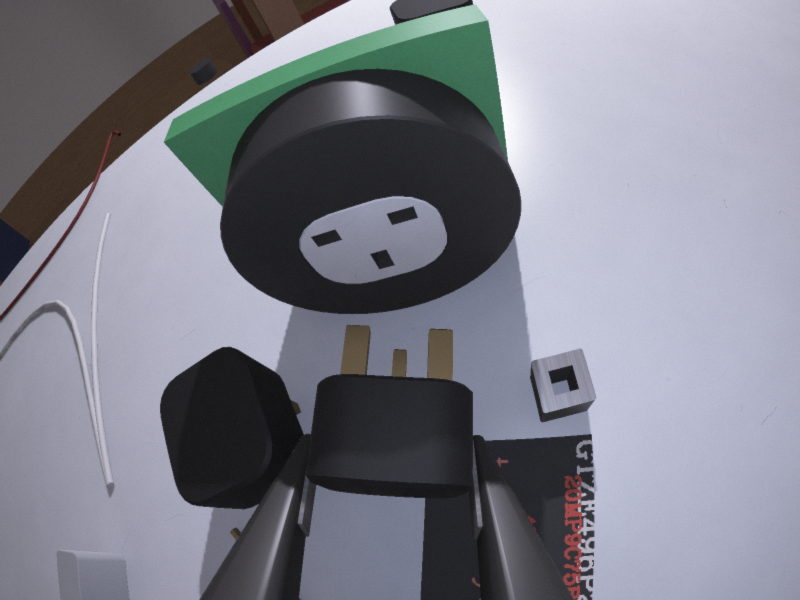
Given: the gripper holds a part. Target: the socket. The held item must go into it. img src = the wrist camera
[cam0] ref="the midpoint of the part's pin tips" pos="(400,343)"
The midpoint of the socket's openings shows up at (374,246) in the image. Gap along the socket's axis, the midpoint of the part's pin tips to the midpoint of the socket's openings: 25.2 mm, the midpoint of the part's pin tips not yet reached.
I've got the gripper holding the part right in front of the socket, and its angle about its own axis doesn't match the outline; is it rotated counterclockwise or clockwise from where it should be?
It's rotated 15° clockwise from where it should be.
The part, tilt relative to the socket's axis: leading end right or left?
right
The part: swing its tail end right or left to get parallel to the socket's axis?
right
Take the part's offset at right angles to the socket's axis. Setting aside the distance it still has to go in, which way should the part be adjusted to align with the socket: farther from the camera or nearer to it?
Nearer
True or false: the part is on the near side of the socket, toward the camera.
False
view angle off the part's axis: 66°
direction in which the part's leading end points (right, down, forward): [0.06, -0.87, 0.50]
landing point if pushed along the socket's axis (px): (389,271)
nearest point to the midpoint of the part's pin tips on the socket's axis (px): (384,324)
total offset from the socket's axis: 0.015 m
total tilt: 11°
